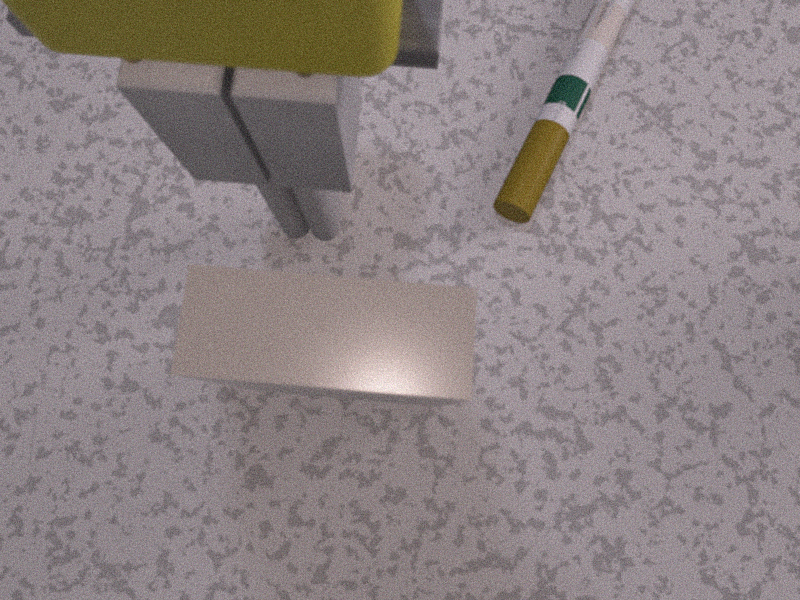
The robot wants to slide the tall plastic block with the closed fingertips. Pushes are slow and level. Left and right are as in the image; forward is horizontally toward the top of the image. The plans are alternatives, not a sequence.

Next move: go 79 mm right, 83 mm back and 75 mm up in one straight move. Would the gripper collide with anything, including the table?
Yes.

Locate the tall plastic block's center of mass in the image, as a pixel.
(344, 353)

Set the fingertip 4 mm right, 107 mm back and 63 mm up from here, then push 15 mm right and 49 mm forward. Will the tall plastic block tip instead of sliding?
Yes.

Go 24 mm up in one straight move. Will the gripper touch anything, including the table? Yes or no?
No

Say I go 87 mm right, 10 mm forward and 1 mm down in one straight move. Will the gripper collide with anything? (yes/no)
yes

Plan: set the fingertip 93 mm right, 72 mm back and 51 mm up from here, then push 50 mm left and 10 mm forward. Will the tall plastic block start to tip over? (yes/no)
no

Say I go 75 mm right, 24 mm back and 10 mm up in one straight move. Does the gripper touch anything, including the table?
No
